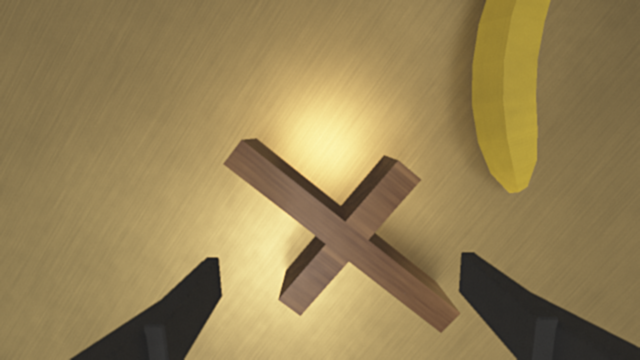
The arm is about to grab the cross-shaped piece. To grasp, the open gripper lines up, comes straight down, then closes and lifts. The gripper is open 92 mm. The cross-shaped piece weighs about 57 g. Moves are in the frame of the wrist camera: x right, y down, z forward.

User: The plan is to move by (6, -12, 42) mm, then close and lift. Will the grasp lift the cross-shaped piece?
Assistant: Yes.

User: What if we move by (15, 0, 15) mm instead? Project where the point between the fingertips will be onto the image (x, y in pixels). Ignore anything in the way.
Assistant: (370, 264)

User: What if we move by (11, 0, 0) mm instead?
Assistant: (368, 274)

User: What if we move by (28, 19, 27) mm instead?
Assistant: (393, 296)
